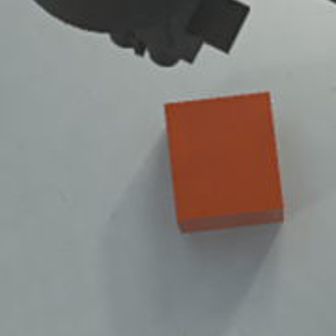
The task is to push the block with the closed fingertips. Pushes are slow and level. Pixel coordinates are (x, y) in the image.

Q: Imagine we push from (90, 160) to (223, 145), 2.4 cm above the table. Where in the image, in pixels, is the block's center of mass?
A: (224, 163)

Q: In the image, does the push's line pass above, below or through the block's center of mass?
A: Above it

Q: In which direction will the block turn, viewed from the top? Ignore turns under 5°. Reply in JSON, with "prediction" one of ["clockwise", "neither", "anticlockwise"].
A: {"prediction": "clockwise"}
